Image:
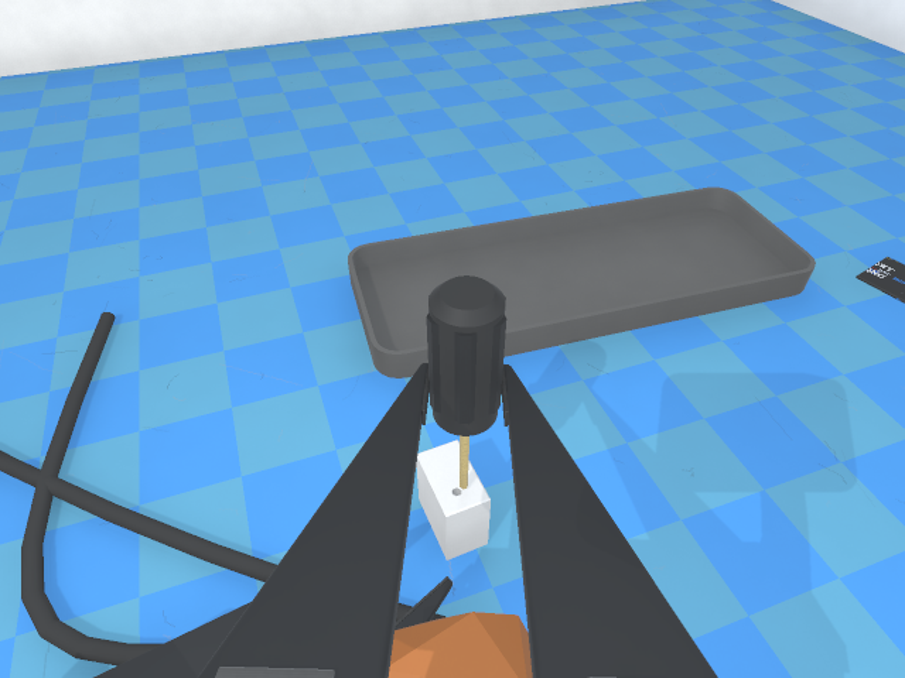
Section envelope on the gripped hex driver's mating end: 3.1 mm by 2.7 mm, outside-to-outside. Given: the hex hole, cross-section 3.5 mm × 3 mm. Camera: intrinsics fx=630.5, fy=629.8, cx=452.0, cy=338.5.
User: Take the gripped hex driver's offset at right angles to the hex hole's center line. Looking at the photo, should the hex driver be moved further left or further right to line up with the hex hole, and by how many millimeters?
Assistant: Further left, 2.4 mm
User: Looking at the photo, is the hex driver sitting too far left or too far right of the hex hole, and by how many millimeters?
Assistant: Too far right, 2.4 mm
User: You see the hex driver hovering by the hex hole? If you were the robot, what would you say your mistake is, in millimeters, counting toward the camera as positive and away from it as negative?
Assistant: -1.3 mm
